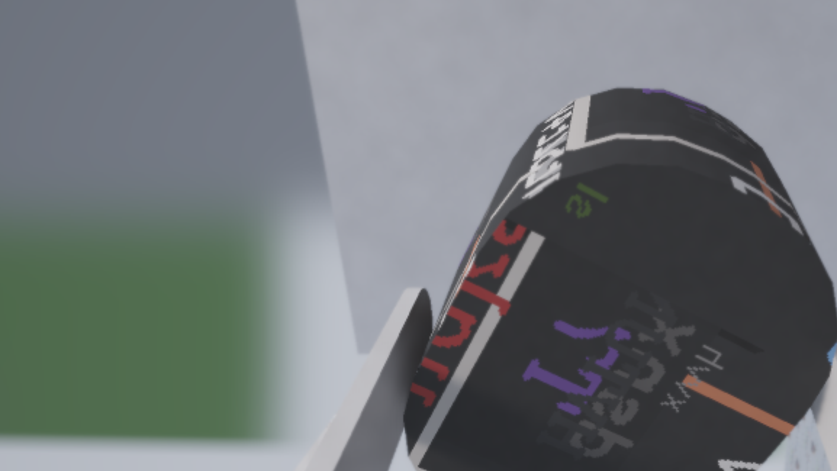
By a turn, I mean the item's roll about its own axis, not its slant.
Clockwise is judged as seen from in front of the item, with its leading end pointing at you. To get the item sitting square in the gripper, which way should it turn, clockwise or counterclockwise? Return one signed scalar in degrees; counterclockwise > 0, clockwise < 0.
-29

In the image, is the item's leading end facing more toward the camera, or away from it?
Away
